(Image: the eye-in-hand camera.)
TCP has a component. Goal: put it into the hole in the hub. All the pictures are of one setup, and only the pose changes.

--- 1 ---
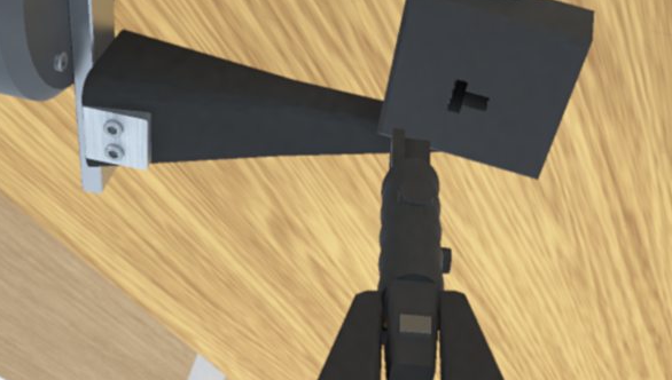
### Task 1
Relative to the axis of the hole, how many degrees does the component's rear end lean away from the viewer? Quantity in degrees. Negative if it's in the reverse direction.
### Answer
0

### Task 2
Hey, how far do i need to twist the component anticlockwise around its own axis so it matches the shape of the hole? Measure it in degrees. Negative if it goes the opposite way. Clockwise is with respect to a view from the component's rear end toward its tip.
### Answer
-4

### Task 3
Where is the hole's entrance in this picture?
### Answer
x=469, y=100

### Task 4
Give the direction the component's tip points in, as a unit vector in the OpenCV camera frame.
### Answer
[0.00, -0.65, 0.76]

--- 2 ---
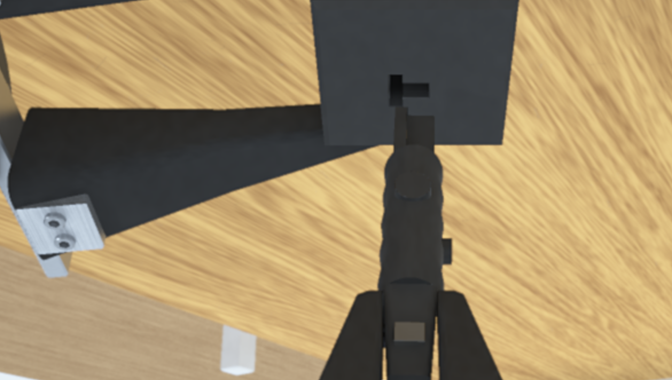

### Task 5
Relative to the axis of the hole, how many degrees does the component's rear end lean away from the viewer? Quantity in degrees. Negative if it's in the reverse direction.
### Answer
2

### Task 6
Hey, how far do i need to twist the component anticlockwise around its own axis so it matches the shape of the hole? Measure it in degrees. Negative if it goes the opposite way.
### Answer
0

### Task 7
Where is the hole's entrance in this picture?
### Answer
x=408, y=90

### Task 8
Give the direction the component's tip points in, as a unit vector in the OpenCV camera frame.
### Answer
[0.02, -0.75, 0.66]

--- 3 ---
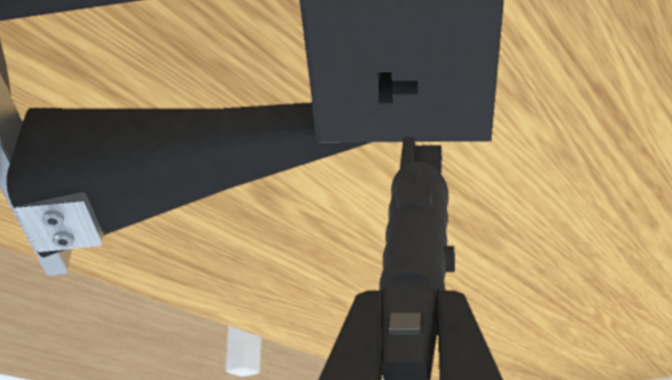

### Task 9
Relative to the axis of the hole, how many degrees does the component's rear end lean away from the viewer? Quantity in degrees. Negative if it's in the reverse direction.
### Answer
-8

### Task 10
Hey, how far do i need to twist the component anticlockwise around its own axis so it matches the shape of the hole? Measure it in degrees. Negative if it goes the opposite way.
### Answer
-4

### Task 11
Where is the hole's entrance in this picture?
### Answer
x=398, y=88

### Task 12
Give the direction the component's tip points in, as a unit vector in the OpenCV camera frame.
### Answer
[0.06, -0.62, 0.78]

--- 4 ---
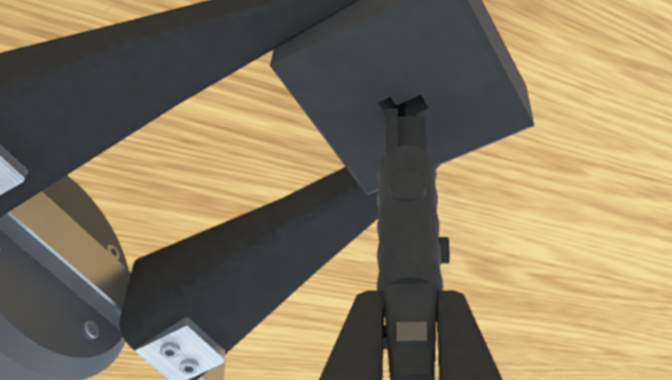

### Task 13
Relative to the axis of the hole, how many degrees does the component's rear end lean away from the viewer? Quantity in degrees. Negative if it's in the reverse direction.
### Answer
8

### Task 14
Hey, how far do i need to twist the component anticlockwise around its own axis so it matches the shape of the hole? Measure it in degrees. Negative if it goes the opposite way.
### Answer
28

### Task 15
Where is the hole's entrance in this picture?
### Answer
x=406, y=110

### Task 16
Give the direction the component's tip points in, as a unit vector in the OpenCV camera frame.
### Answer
[-0.02, -0.75, 0.66]

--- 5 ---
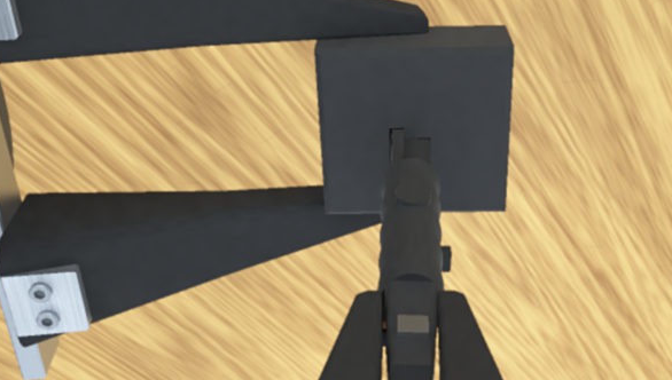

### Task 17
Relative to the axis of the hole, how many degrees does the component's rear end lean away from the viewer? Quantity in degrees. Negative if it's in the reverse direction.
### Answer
13

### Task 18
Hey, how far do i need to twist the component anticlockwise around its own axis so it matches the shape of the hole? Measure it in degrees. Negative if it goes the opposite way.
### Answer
4

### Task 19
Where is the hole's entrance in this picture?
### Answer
x=410, y=146

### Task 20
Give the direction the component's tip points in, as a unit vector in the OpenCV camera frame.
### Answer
[0.00, -0.65, 0.76]

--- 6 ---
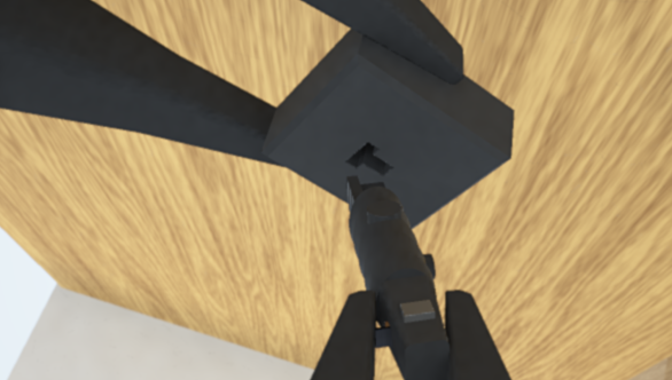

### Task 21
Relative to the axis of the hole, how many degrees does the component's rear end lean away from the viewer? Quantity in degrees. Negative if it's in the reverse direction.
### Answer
-25

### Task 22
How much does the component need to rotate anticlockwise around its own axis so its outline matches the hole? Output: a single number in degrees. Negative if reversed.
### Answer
-39

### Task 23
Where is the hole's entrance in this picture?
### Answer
x=372, y=162

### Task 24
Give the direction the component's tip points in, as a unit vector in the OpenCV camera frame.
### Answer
[-0.20, -0.45, 0.87]

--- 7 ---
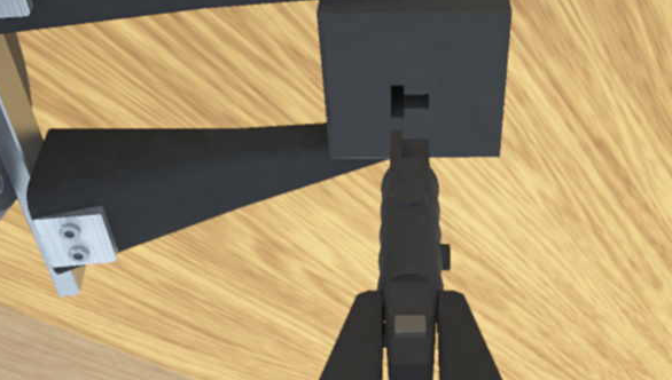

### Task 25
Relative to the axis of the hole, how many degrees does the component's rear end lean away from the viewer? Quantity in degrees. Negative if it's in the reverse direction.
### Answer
0

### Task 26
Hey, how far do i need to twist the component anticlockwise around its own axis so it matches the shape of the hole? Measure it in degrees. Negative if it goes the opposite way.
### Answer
0

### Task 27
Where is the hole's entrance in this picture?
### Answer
x=409, y=101

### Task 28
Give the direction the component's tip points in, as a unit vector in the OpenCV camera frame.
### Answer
[0.00, -0.65, 0.76]

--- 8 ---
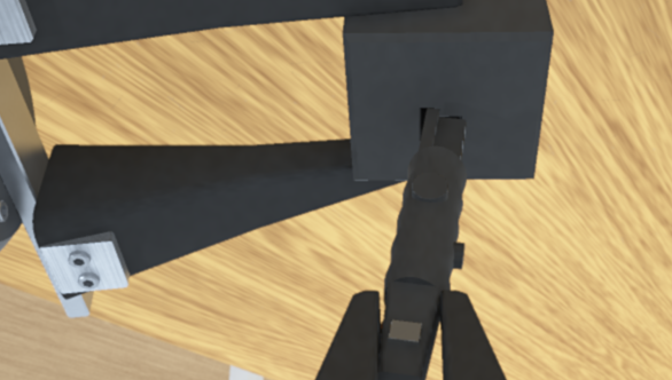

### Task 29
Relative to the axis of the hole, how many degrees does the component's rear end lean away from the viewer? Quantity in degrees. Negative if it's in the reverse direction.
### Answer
4

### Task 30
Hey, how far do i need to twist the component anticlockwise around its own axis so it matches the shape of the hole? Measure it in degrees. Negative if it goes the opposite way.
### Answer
0

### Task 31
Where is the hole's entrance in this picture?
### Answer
x=440, y=124

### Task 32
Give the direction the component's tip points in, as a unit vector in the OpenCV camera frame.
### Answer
[0.16, -0.74, 0.65]
